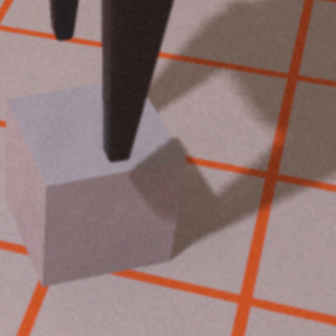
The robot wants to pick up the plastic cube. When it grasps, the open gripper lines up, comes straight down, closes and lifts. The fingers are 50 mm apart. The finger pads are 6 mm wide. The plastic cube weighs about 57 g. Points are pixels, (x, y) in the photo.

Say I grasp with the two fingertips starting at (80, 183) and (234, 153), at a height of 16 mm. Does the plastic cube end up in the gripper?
No
